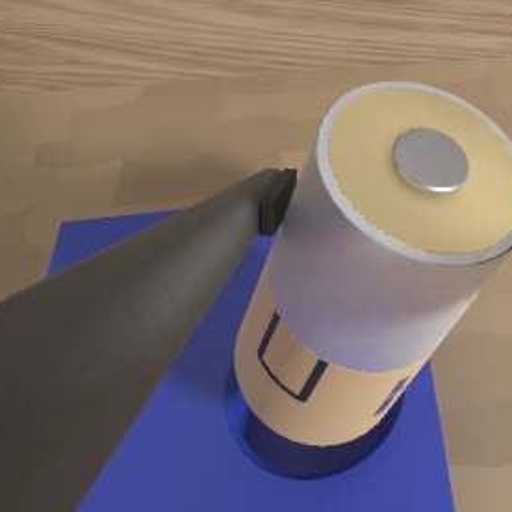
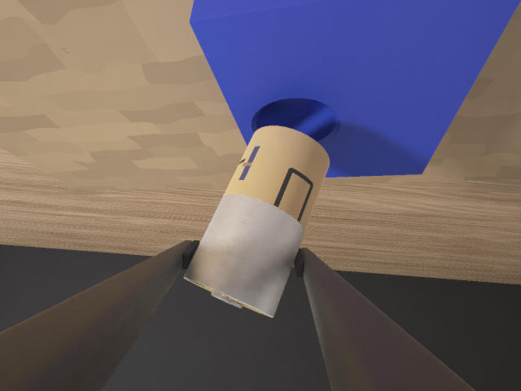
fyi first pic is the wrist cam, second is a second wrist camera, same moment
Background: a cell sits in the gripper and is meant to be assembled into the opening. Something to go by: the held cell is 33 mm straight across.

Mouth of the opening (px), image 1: (315, 382)
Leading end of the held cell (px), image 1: (320, 356)
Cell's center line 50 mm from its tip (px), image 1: (404, 207)
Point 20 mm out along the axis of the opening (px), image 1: (308, 332)
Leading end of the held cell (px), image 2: (290, 151)
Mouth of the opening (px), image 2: (295, 127)
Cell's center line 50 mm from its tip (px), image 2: (240, 267)
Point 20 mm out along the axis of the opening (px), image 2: (294, 169)
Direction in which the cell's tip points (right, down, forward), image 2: [0.38, -0.86, 0.35]
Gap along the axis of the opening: 12.3 mm
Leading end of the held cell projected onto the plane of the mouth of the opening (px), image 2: (291, 126)
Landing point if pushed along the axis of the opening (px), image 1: (324, 385)
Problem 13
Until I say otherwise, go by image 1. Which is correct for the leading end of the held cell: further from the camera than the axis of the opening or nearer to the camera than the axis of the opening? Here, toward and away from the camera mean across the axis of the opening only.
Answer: Nearer
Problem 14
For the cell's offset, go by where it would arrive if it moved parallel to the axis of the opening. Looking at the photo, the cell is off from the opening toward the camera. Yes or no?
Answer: Yes
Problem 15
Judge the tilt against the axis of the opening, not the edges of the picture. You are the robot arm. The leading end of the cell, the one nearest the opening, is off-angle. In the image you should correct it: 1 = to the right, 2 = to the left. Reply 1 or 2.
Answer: 1
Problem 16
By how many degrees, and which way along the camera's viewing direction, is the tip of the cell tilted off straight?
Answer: 5.5° away from the camera
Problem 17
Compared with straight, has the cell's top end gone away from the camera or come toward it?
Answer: Toward
